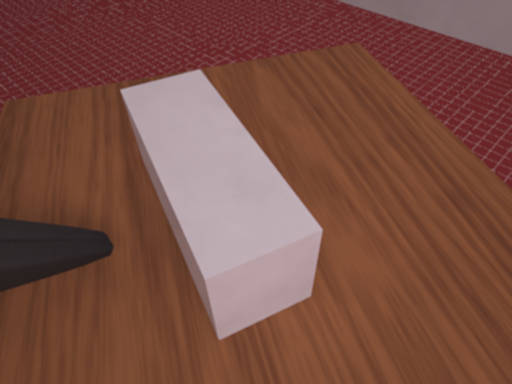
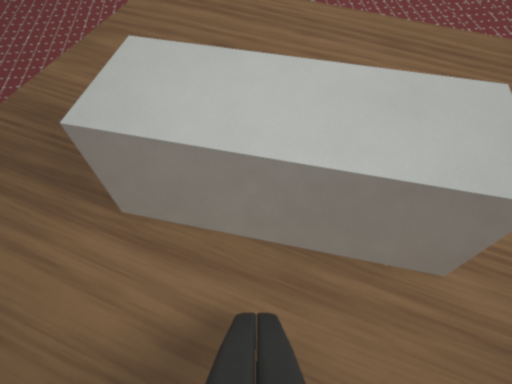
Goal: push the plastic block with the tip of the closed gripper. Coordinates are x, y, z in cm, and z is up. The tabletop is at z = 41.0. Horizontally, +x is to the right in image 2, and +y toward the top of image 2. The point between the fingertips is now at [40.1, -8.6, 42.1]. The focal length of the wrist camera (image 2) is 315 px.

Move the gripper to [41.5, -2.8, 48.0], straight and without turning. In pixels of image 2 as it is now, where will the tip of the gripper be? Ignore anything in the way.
[301, 82]

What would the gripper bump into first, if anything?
The plastic block

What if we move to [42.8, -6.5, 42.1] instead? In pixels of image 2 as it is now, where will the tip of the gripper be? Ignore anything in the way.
[322, 264]

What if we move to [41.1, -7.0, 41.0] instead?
[280, 284]
